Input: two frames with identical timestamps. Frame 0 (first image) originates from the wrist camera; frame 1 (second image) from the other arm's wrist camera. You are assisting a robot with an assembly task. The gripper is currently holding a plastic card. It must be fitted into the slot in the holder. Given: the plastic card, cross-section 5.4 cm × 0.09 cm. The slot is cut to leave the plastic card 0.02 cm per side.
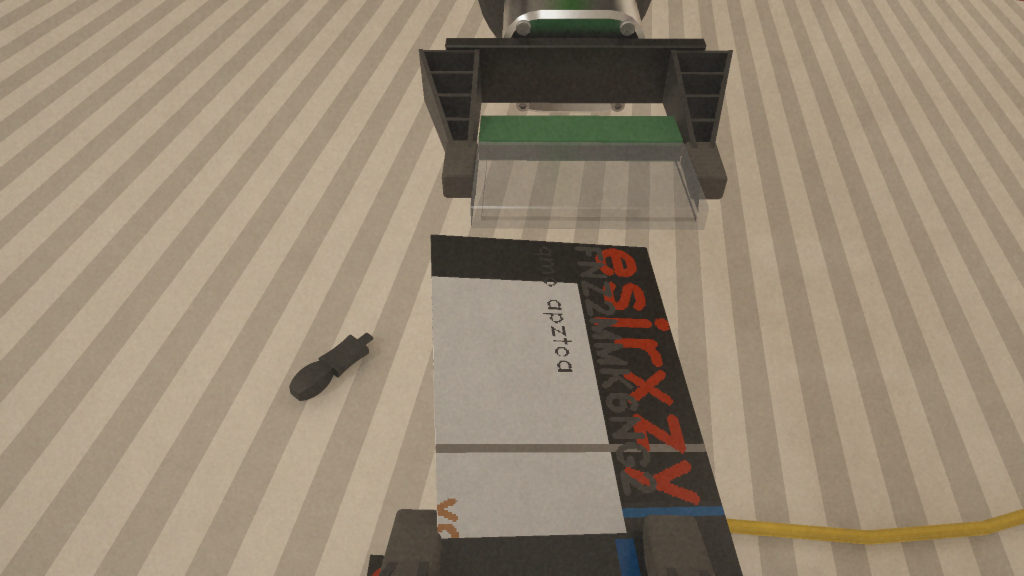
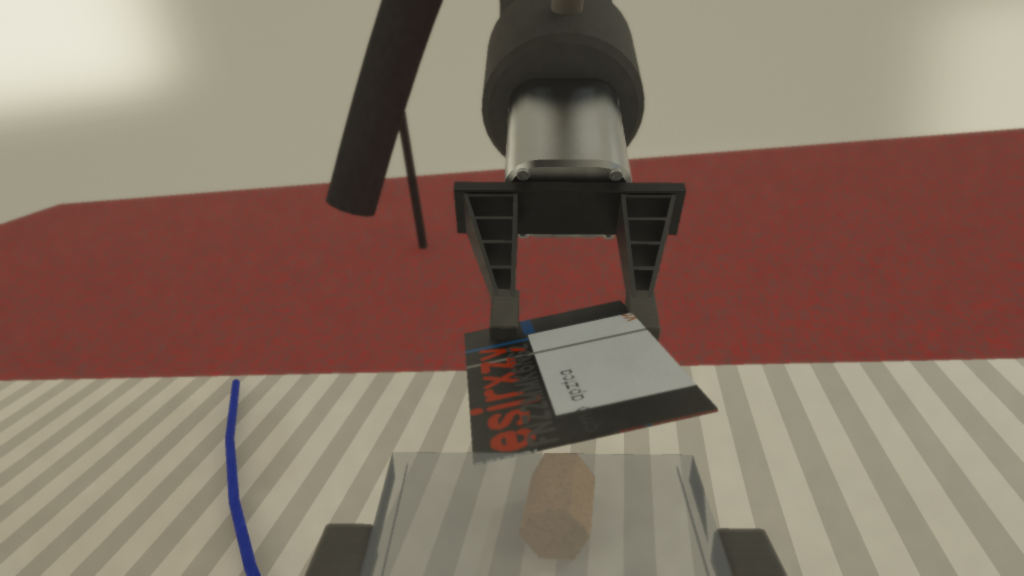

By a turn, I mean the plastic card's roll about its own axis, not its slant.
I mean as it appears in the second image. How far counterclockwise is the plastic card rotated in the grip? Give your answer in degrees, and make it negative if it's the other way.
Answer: 11

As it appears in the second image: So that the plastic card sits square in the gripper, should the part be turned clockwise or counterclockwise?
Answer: Clockwise
